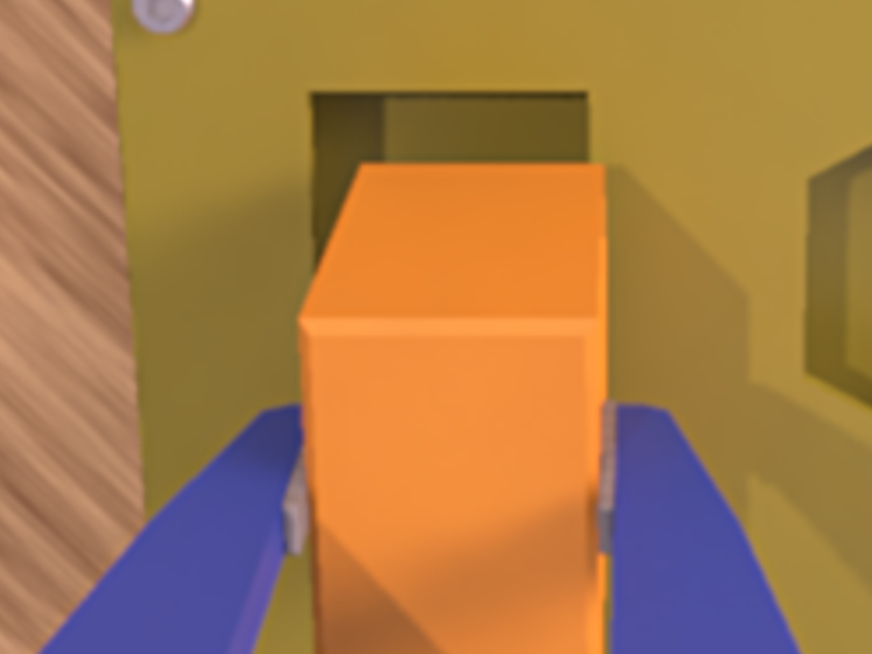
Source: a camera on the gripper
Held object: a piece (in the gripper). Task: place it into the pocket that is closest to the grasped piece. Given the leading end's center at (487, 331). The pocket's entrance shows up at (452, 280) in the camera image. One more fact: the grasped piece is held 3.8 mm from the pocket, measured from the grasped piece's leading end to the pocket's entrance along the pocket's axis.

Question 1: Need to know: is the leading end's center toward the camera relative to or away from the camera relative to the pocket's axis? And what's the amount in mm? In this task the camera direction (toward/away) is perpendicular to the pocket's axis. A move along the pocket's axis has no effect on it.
Away, 3 mm
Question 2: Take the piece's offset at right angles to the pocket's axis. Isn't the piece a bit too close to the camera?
No
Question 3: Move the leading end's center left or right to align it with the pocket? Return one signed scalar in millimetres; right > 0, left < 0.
-4
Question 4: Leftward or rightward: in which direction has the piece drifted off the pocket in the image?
Rightward
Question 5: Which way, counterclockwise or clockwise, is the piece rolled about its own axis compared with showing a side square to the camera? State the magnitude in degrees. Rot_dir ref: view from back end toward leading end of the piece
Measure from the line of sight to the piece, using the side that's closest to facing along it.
Counterclockwise, 10 degrees
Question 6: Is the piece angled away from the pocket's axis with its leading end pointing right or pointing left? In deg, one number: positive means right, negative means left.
0
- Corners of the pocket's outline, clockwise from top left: (306, 90), (589, 90), (591, 461), (322, 461)
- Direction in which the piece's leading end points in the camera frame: [0.00, -0.22, 0.97]
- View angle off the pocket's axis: 26 degrees
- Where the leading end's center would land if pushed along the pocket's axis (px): (490, 313)
